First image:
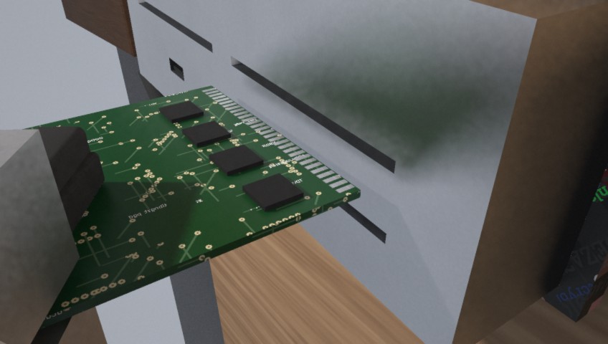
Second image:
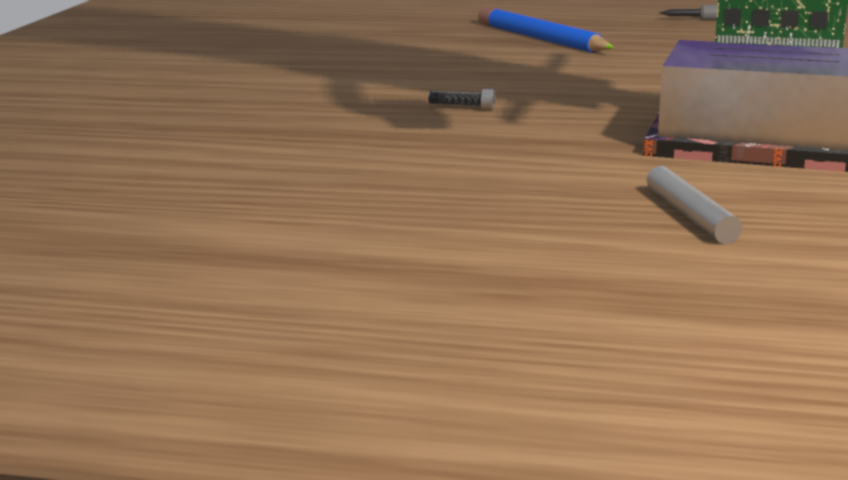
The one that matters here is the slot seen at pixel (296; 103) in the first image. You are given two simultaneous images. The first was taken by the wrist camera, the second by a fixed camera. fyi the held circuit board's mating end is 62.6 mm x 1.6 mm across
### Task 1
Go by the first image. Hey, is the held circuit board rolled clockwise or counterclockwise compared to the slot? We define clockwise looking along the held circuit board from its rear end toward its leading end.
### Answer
counterclockwise
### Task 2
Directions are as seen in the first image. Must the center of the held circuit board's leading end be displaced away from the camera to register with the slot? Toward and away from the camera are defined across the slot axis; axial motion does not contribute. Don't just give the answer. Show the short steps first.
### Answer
The first image: leading end at (272, 130), slot at (296, 103)
The second image: leading end at (778, 45), slot at (773, 58)
Let g be the gap along the axis, d the offset away from the first image's camera, and s the offset downward in the first image
s ≈ 4.2 mm
In the first image it looks 7.0 mm out along the axis: 0.87 g + 0.5 d - 0.01 s = 7.0
In the second image it looks 1.8 mm across the axis (right is positive): 0.88 d - 0.48 s = 1.8
Solving: g = 5.6 mm, d = 4.3 mm
So: no
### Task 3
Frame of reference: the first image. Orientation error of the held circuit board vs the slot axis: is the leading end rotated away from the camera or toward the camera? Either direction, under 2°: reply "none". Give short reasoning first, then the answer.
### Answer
If it were straight, the held circuit board would be seen about 64° from end-on
It's seen about 63° from end-on
Its rear end leans 64 - 63 = 1° toward the camera, so its leading end points away from the camera
So: none
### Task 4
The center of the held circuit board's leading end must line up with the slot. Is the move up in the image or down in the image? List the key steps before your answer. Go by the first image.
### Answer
Leading end at (272, 130), slot at (296, 103)
Gap along the axis ≈ 5.6 mm
Pushed straight in, it lands at (293, 124)
Its miss has a component of 18.7 px down in the image
Scale that way ≈ 4.42 px/mm
Offset = 18.7 / 4.42 = 4.2 mm
So: up
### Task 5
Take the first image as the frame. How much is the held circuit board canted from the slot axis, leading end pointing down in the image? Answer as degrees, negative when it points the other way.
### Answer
0
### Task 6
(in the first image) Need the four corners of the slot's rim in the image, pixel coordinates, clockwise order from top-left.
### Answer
(230, 55), (395, 161), (393, 173), (231, 65)
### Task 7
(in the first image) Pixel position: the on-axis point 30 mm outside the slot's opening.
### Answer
(168, 139)
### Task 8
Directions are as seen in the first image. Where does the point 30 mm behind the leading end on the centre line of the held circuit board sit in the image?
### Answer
(142, 169)
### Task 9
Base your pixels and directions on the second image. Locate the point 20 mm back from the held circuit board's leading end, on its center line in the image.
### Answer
(781, 5)
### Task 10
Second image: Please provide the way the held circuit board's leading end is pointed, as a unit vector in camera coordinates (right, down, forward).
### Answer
[0.02, 0.93, 0.37]
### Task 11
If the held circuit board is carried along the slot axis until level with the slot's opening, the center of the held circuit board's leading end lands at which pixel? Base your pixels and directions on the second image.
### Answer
(777, 56)
